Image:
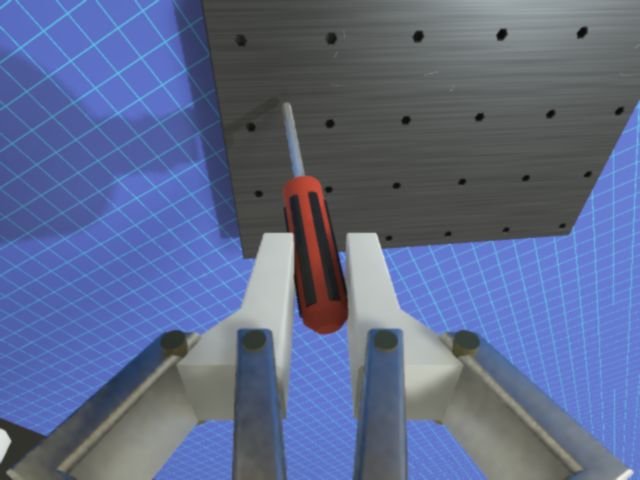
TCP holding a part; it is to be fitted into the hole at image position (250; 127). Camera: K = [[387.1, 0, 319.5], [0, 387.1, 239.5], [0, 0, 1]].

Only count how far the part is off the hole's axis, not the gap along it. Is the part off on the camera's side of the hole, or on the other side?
the camera's side

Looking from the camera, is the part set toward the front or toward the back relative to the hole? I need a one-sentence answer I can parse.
It is set toward the front.

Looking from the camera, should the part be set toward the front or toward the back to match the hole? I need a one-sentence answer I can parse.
It should be set toward the back.

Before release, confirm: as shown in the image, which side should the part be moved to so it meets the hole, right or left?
Left

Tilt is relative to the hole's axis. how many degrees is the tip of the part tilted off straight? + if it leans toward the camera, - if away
+15°

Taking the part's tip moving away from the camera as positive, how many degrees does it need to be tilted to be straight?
15°

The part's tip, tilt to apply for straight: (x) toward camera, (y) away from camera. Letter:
y

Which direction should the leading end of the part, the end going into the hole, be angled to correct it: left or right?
right
